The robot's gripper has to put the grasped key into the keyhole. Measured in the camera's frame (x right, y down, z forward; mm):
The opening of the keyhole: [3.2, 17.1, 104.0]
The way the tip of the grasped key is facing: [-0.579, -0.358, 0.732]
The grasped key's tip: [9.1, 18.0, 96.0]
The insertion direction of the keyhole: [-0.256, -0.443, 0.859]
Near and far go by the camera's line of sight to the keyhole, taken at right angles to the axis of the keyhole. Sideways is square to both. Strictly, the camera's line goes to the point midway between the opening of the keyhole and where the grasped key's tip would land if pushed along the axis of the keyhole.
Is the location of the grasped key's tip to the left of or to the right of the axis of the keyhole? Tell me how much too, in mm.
5 mm right
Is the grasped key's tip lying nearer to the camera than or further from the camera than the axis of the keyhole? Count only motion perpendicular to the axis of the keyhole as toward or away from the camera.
nearer
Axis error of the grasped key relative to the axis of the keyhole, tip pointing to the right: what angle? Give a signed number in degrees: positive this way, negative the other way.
-19
